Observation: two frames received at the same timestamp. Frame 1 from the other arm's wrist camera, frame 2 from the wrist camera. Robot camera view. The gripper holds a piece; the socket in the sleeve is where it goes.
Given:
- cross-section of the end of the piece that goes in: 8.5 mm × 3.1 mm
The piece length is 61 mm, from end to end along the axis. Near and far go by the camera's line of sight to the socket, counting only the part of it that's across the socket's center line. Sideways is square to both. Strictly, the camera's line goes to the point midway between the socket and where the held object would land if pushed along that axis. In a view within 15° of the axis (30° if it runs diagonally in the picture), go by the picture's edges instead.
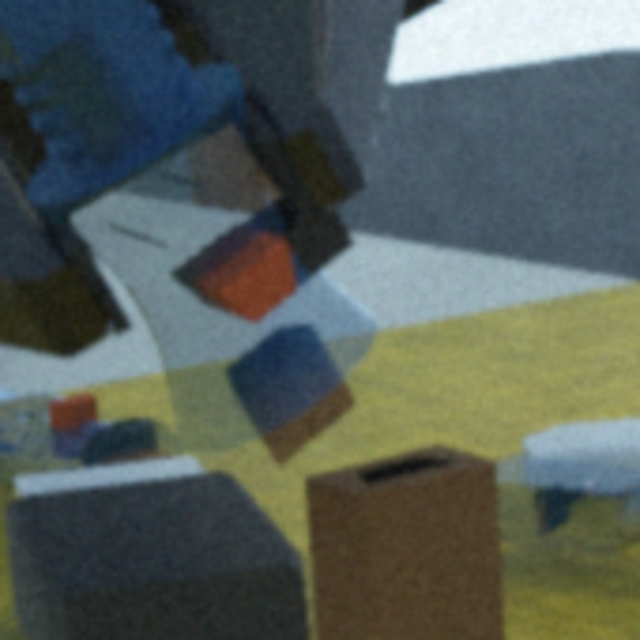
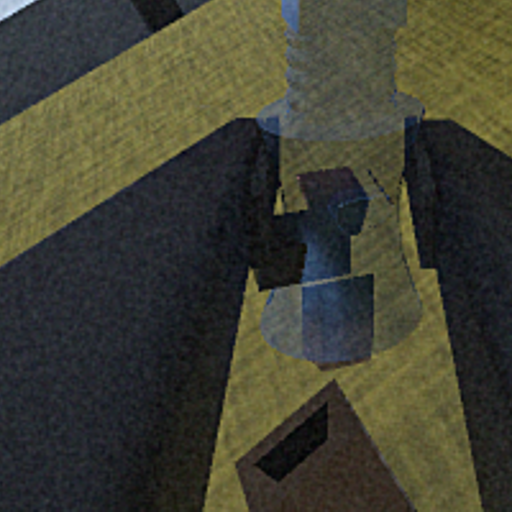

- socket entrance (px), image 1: (401,468)
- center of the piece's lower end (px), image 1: (309,432)
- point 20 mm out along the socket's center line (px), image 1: (386,231)
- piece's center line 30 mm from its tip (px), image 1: (127,122)
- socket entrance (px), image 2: (296,446)
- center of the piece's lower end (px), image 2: (342,357)
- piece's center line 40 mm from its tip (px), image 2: (342,13)
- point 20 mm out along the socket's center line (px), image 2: (210,317)
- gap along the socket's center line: 0.0050 m
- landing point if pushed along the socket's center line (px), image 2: (361,387)
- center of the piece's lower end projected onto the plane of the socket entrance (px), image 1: (313,492)
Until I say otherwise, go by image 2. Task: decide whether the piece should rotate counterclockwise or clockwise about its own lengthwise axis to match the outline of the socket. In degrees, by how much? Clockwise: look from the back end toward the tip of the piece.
counterclockwise, 6 degrees
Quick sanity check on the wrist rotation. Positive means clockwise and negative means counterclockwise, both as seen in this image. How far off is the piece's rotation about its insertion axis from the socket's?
6°
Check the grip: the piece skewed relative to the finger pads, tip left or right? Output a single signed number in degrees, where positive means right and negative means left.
0
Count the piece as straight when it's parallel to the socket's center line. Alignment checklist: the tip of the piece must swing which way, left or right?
right
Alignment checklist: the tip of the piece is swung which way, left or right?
left
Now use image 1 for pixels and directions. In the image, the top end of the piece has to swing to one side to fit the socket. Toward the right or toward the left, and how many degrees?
Toward the right, 23°
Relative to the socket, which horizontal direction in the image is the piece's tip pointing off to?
Right
